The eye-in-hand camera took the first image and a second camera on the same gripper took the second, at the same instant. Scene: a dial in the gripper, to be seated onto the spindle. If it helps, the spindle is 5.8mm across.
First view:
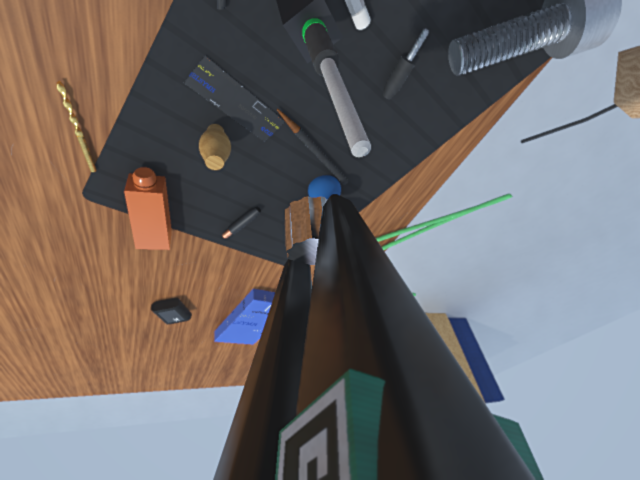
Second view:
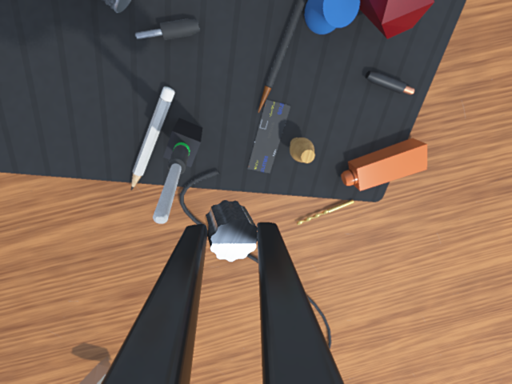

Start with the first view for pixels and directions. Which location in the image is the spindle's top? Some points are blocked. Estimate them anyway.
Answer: [362, 151]
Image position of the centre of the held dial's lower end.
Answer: [311, 212]
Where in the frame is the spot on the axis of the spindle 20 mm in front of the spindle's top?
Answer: [382, 200]
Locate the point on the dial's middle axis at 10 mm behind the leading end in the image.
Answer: [314, 238]
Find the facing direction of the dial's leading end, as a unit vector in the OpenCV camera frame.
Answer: [-0.09, -0.87, 0.48]
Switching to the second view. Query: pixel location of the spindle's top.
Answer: [160, 219]
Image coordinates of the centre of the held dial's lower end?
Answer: [226, 219]
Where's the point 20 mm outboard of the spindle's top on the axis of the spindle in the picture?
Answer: [149, 252]
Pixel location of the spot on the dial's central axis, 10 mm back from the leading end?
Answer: [232, 233]
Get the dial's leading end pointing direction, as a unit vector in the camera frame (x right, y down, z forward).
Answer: [-0.31, -0.43, 0.85]
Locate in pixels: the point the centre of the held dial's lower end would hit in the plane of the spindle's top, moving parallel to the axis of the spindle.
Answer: [226, 217]
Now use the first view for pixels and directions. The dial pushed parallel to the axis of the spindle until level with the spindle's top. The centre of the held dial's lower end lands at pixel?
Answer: [310, 209]
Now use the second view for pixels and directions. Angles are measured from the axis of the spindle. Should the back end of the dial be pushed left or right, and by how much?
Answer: Left, 9°
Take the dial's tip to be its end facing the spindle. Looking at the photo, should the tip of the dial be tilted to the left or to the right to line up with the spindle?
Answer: To the right.
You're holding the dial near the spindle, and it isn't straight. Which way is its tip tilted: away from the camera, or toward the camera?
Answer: away
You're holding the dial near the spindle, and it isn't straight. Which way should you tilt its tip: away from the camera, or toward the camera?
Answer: toward
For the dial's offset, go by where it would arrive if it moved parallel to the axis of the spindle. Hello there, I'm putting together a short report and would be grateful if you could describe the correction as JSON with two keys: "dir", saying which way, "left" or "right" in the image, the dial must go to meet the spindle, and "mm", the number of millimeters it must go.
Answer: {"dir": "left", "mm": 26.1}
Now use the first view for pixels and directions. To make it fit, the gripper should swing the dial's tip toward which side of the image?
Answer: Left
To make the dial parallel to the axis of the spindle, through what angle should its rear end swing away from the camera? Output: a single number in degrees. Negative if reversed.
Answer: -7
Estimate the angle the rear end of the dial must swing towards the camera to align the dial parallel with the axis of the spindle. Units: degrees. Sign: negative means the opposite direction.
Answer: 7
